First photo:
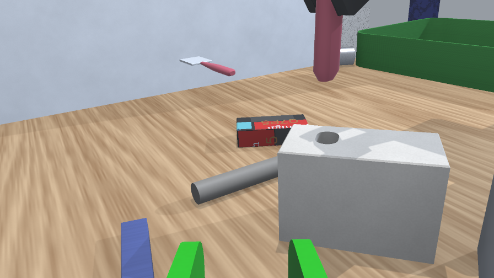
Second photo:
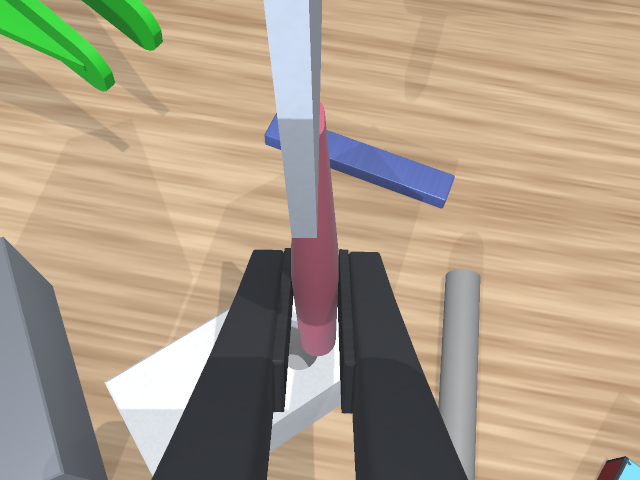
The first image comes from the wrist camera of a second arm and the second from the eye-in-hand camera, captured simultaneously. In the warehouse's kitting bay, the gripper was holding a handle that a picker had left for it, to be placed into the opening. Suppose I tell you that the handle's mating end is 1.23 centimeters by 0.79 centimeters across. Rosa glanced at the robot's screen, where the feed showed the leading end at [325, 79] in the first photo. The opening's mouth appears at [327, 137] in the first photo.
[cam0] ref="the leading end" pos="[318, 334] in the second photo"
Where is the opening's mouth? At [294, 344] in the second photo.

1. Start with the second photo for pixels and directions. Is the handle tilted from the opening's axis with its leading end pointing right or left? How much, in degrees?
2 degrees right
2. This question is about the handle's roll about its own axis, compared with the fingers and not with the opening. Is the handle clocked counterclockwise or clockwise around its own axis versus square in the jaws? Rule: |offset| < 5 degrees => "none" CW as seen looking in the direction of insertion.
none
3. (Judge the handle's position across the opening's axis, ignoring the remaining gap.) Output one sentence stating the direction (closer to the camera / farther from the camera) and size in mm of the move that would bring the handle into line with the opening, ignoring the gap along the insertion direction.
Move it 4 mm farther from the camera.
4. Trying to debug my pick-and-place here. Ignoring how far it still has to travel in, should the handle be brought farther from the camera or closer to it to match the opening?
Farther
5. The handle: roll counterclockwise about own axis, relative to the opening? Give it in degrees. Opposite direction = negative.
-35
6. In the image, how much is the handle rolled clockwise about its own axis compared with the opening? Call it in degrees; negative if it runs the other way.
+35
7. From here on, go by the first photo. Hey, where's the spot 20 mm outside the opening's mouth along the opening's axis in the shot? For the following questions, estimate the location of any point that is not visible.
[328, 93]
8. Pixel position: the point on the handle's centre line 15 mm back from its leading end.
[327, 44]
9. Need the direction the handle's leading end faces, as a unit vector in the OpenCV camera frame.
[0.03, 0.90, 0.42]
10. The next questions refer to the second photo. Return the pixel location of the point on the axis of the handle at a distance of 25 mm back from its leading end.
[316, 294]
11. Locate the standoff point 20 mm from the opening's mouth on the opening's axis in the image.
[294, 321]
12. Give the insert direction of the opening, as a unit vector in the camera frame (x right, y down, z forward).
[-0.03, 0.43, 0.90]
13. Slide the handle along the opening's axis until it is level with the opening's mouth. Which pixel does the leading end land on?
[315, 361]
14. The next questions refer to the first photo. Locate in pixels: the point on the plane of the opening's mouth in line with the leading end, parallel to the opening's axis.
[324, 131]
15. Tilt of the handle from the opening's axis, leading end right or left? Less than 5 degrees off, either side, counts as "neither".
neither
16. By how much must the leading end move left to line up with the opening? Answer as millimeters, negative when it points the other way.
-1
